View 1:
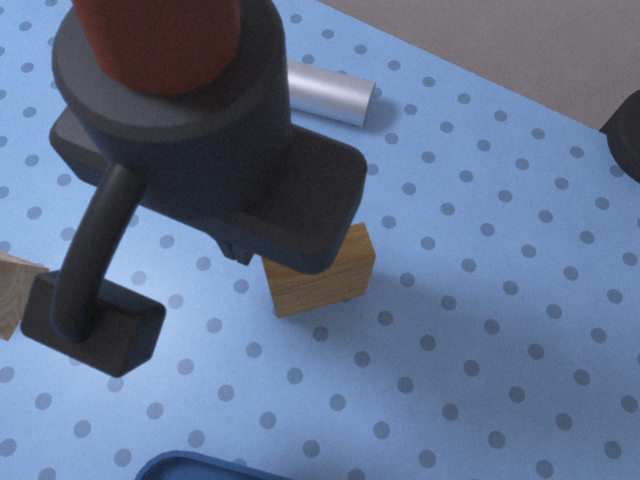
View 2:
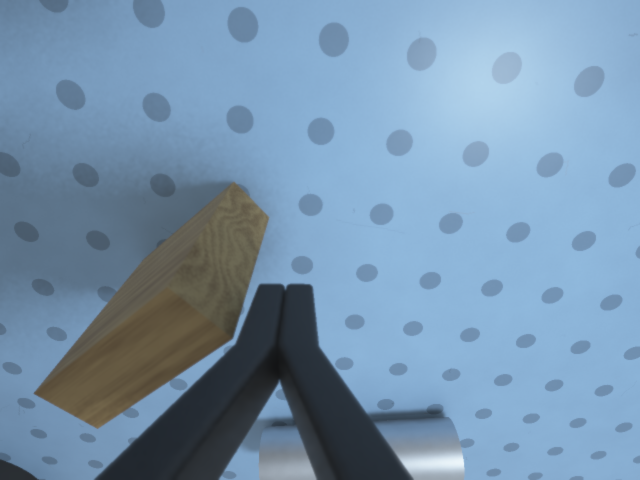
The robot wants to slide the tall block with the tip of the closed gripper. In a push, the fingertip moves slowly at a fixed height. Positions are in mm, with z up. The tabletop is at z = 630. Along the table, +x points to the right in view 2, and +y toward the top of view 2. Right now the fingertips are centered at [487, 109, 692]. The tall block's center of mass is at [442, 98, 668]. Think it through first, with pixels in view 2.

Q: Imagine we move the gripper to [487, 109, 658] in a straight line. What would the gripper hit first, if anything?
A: Path of the gripper's tip: [286, 305] to [293, 248]
Height above the table: 62 mm to 28 mm
After 15 mm, a finger hits the tall block at [232, 338].
Answer: The tall block
